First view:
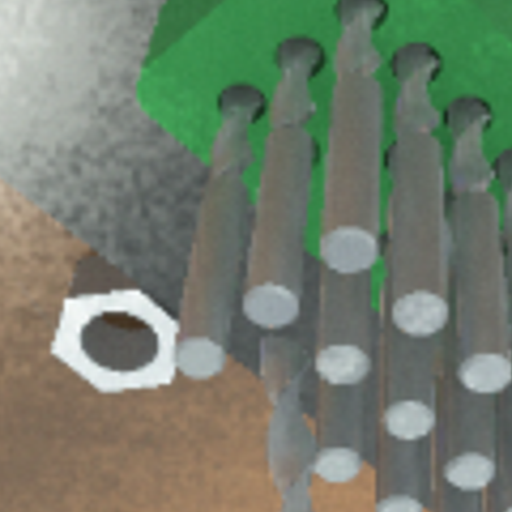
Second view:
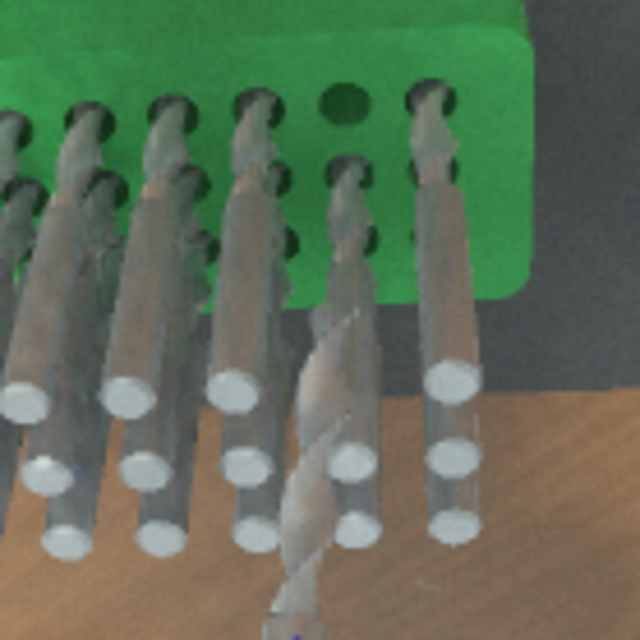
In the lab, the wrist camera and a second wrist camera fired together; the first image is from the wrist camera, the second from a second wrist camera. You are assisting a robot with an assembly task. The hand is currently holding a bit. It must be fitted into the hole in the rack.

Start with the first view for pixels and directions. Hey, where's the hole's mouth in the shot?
[297, 153]
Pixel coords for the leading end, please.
[282, 346]
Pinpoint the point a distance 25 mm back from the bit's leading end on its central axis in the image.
[297, 488]
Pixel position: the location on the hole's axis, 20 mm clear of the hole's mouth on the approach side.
[289, 229]
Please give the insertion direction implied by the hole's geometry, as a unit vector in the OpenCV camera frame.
[0.01, -0.77, 0.64]
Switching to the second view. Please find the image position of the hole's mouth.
[344, 104]
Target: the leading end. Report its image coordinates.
[335, 311]
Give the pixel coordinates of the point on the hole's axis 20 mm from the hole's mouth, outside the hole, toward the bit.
[344, 186]
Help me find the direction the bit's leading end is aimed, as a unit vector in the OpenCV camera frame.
[0.09, -0.83, 0.55]
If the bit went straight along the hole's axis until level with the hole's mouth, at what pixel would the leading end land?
[338, 106]
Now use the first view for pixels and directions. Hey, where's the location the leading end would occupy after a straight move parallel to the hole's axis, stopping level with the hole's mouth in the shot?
[302, 156]
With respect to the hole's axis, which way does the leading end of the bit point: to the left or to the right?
left
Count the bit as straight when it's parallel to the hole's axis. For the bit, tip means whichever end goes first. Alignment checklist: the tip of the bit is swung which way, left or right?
left
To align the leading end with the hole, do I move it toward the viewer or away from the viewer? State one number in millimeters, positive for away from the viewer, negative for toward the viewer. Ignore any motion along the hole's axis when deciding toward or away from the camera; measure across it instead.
-1
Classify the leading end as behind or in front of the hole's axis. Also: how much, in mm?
behind, 1 mm
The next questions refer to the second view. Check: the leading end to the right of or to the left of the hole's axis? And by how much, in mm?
left, 1 mm
